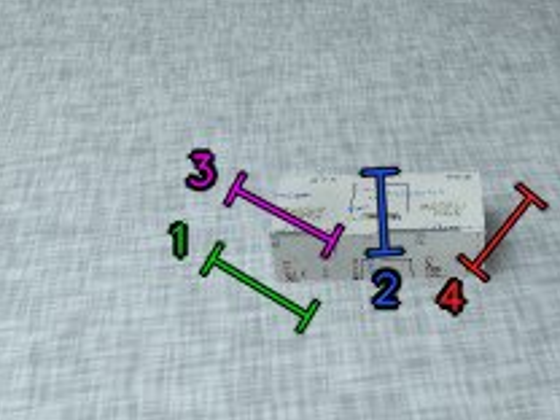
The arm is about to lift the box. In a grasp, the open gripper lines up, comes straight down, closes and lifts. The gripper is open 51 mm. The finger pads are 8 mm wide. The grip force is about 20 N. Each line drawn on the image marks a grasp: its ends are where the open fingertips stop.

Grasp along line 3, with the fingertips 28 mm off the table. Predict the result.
The fingers miss it, and close on air.
